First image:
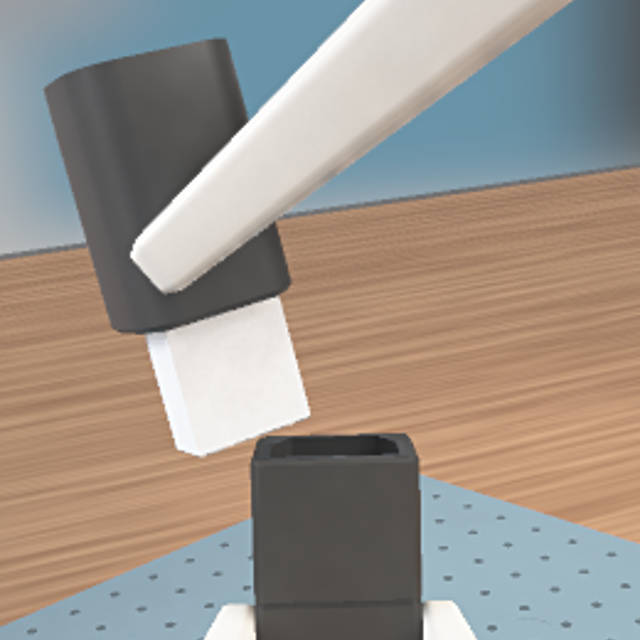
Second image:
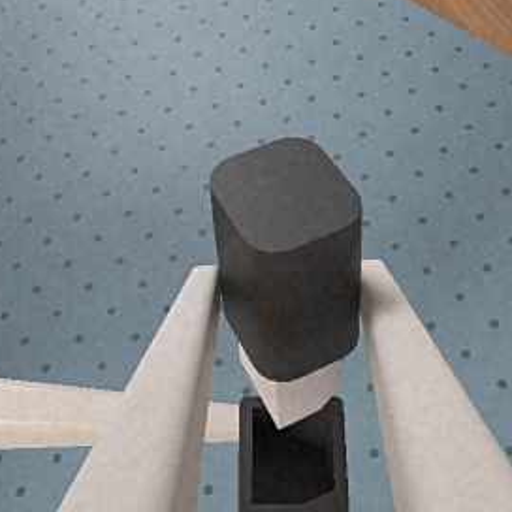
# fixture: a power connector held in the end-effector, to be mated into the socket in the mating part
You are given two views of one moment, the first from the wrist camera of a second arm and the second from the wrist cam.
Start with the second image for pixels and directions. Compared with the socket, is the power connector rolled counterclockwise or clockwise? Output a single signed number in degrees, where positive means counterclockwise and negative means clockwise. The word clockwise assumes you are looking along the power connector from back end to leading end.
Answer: 26.5
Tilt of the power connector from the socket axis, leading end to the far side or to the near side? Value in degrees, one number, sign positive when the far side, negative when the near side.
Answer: -12.4
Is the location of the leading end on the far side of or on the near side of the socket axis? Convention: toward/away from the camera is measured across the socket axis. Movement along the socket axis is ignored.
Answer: far side
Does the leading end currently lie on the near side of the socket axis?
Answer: no
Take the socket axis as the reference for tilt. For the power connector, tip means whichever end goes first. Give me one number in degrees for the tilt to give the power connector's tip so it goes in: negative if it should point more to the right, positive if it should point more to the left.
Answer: +5.4°
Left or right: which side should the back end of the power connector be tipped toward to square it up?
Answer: Right
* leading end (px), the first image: (236, 432)
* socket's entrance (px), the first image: (334, 446)
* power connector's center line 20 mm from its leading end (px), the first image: (185, 246)
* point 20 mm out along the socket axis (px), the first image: (329, 254)
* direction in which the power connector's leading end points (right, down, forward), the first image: [0.25, 0.96, 0.15]
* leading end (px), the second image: (292, 379)
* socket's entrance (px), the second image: (292, 454)
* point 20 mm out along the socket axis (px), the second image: (299, 404)
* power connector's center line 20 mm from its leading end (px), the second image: (288, 290)
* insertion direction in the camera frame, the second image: [-0.02, 0.63, 0.77]
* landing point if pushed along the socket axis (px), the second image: (292, 383)
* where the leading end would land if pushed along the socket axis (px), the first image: (236, 448)
